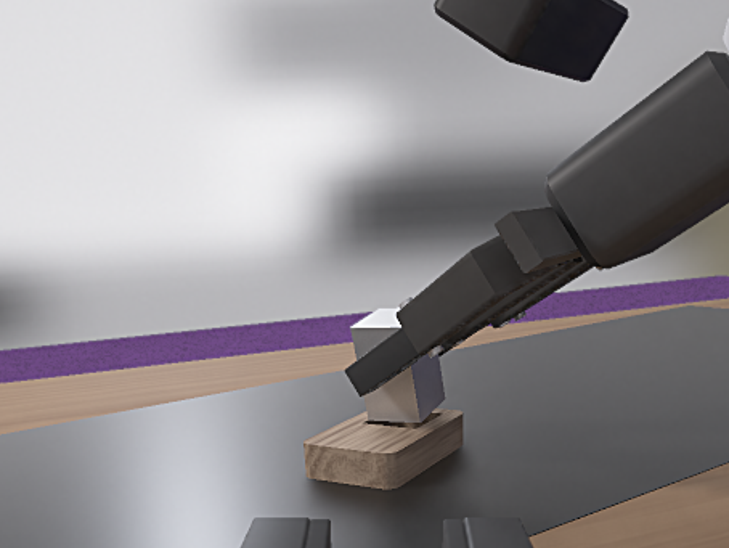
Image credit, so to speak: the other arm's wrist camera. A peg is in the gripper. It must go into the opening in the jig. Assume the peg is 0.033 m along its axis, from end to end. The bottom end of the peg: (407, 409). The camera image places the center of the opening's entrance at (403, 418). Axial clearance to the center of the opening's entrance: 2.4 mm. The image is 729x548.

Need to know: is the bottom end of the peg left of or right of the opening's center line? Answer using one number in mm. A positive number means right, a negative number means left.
1.5

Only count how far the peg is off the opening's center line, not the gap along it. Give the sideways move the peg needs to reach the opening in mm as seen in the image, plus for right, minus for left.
-1.5 mm

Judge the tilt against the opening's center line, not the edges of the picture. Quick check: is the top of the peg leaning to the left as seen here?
Yes.

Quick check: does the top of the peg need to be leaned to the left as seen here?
No.

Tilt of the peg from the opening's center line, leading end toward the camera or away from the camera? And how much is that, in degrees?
8° away

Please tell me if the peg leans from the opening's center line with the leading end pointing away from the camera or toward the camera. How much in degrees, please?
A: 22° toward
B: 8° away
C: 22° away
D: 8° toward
B

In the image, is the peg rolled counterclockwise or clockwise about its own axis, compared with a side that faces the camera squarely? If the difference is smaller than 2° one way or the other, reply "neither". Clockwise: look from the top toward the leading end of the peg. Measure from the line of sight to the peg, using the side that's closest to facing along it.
Clockwise

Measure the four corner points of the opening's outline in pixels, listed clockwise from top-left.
(361, 423), (391, 408), (443, 413), (416, 429)

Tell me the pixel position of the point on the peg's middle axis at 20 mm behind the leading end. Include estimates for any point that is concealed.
(397, 354)

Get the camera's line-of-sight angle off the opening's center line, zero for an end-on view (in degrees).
75

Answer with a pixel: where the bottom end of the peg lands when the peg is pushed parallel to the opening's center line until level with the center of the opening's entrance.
(407, 416)

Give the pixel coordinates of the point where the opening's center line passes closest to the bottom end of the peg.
(403, 411)
